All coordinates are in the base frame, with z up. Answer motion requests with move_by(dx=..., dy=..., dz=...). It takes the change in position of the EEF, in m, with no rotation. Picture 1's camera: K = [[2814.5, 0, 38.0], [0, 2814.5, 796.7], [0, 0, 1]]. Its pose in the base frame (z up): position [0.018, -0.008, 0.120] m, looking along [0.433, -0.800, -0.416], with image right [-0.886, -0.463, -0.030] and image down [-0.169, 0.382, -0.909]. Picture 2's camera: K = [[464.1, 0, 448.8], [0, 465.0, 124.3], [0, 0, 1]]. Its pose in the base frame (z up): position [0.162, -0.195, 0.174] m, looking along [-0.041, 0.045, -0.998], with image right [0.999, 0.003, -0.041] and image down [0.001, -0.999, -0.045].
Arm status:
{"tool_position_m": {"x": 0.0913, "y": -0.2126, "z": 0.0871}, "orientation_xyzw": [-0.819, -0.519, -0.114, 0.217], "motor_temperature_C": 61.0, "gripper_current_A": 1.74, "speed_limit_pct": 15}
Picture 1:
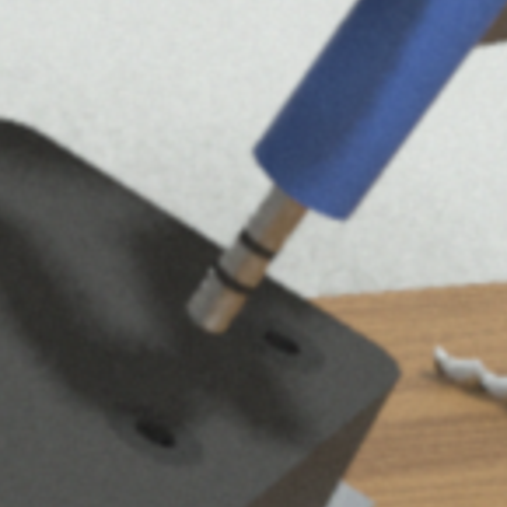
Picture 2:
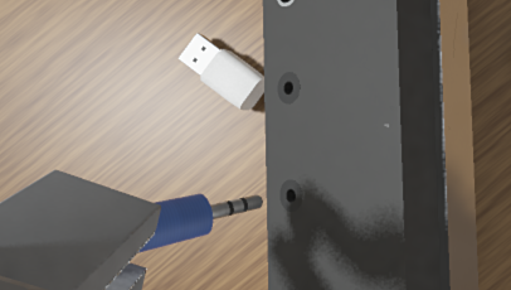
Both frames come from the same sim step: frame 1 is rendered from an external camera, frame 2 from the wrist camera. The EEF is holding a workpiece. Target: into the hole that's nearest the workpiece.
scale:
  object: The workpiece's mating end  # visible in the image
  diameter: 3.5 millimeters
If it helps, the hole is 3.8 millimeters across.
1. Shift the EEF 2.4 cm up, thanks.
move_by(dx=0.0000, dy=0.0000, dz=0.0240)
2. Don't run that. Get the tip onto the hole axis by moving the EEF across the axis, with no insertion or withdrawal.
move_by(dx=-0.0007, dy=0.0001, dz=-0.0004)
